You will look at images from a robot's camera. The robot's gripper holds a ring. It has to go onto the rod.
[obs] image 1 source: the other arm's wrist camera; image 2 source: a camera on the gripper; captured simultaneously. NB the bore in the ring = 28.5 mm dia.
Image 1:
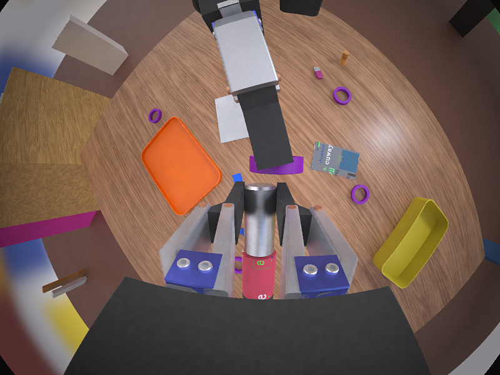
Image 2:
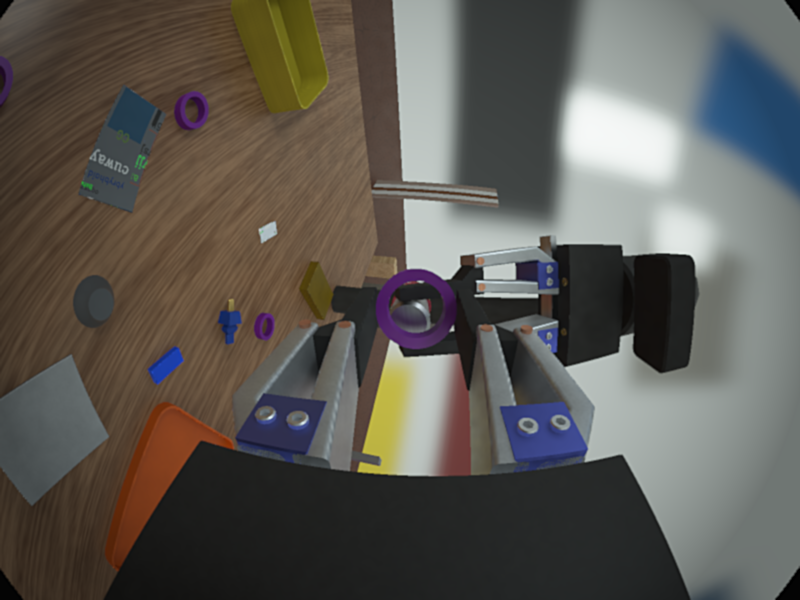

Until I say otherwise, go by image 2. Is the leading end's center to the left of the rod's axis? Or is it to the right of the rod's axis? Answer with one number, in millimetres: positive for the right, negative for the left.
4.6

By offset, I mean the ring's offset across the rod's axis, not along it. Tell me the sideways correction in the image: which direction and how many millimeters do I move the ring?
Left, 4.6 mm

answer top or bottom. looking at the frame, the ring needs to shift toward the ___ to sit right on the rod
bottom

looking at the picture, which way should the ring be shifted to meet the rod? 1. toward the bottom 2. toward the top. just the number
1

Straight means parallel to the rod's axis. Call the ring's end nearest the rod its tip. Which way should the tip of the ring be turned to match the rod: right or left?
Right
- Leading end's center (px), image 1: x=276, y=170
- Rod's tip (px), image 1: x=260, y=184
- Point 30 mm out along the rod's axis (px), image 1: x=260, y=145
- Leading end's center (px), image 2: x=415, y=306
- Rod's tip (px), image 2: x=407, y=323
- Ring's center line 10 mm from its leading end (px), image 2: x=416, y=309
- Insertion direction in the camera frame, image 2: [0.07, -0.13, 0.99]
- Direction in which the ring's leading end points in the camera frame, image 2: [0.03, -0.13, 0.99]
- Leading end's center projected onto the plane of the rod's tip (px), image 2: x=416, y=302
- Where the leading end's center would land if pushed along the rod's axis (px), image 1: x=276, y=186
